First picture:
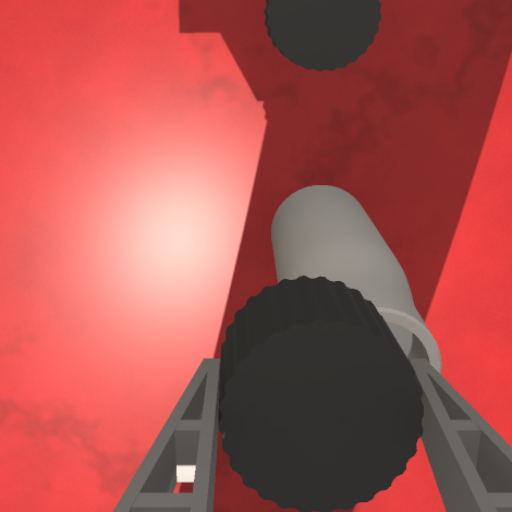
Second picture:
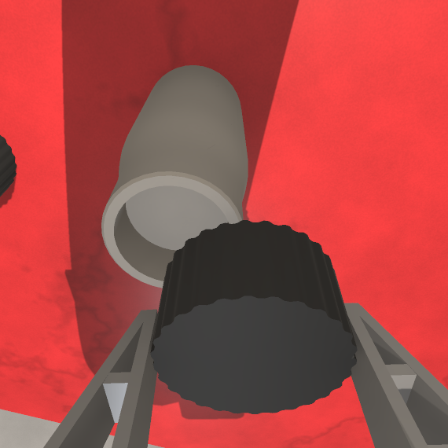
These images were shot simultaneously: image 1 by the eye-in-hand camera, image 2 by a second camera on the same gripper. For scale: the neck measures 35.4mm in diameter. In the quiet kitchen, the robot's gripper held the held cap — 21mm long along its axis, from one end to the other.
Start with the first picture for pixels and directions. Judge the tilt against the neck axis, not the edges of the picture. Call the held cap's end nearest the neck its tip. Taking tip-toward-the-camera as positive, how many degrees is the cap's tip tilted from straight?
-3 degrees

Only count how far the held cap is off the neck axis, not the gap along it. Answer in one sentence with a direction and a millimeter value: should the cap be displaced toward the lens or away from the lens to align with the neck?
It should be displaced 14.5 mm away from the lens.

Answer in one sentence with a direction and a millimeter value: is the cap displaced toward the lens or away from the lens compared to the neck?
It is displaced 14.5 mm toward the lens.

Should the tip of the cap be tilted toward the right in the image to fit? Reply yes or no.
yes

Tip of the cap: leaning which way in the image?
Left

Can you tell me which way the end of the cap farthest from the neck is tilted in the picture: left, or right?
Right

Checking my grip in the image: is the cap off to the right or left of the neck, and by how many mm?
Left, 14.8 mm

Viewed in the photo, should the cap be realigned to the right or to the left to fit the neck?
Right
